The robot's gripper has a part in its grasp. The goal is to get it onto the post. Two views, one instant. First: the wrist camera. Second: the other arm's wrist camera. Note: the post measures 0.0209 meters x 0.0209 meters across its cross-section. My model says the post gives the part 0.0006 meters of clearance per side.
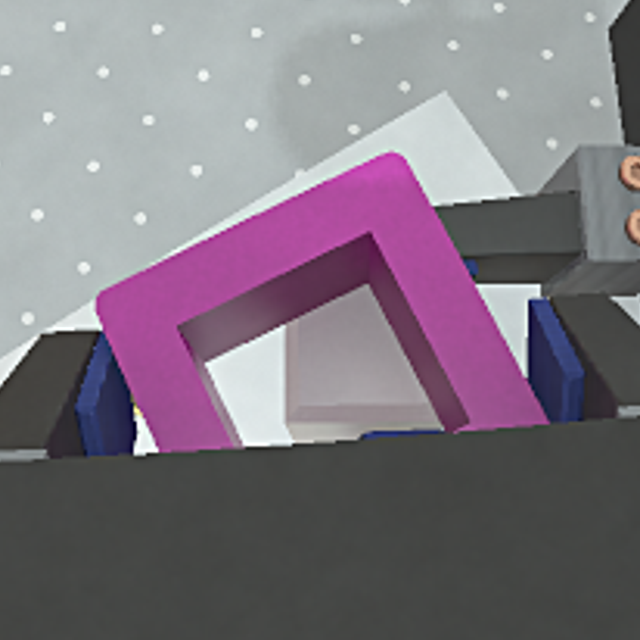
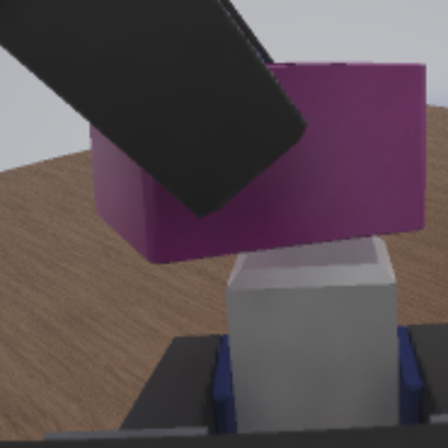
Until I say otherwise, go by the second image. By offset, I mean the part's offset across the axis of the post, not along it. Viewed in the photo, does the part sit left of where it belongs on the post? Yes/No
Yes
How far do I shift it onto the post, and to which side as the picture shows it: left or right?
8 mm to the right
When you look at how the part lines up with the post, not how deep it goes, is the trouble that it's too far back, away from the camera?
Yes
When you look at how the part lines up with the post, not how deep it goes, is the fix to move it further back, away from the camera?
No
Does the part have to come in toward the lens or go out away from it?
in
